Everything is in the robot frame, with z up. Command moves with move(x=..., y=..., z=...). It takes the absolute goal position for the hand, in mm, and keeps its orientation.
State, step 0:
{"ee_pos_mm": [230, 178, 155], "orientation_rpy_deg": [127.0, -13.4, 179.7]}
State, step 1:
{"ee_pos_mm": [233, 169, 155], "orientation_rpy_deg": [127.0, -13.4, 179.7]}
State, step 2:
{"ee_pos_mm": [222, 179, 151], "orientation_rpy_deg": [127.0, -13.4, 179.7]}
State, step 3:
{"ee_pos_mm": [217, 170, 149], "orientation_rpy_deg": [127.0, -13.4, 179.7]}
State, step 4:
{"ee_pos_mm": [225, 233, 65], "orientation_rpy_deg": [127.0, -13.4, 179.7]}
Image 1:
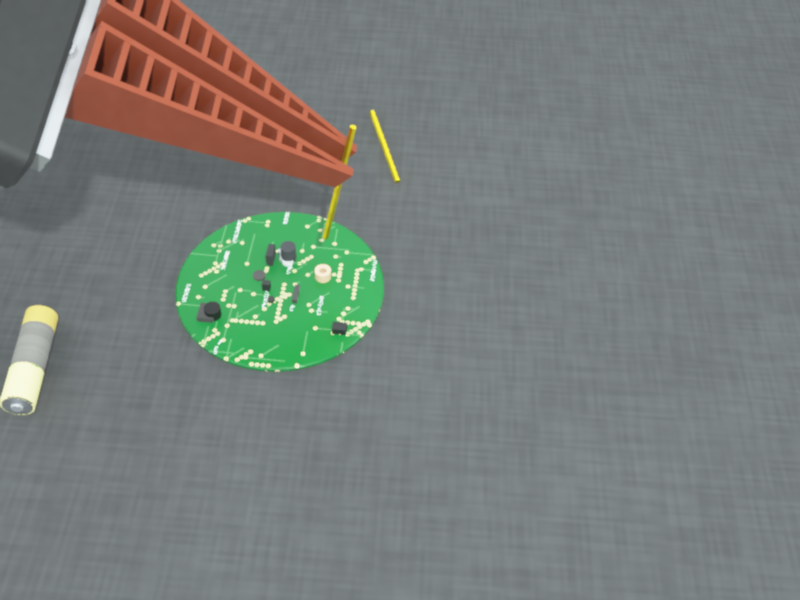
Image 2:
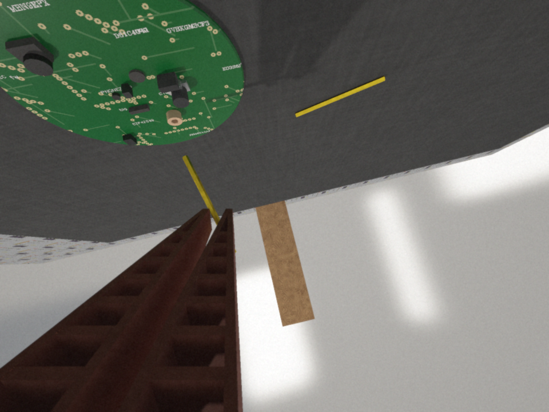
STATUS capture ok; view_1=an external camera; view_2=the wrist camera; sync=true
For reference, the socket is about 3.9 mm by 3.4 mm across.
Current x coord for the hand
225
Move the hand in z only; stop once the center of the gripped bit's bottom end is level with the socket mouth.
move(x=225, y=233, z=44)
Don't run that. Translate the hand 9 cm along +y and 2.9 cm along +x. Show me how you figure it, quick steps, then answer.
Now at [225, 233, 65]
Move by [29, 90, 0]
x: 225 + 29 = 254
y: 233 + 90 = 323
z: 65 + 0 = 65
=> move(x=254, y=323, z=65)
